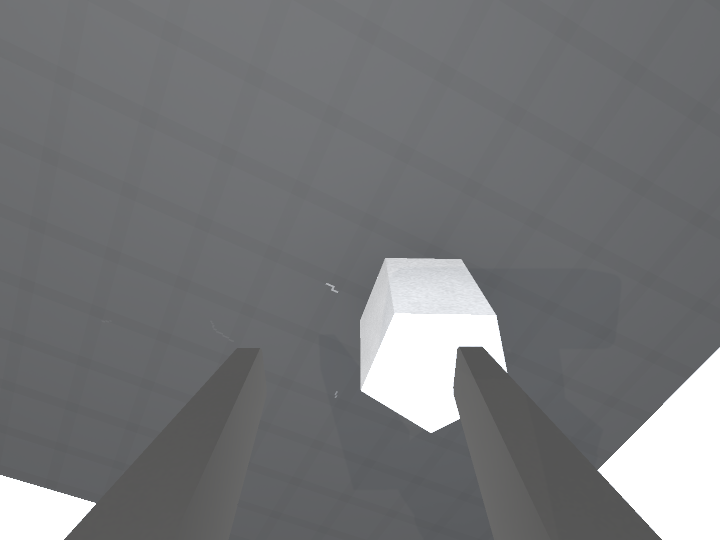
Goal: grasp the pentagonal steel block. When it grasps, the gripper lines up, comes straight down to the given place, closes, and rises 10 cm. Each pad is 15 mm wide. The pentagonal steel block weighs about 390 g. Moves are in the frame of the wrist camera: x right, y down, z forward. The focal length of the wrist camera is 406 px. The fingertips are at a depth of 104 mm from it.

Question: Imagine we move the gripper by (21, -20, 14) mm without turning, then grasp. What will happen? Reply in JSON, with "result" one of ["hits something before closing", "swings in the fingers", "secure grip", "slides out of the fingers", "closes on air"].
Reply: {"result": "secure grip"}
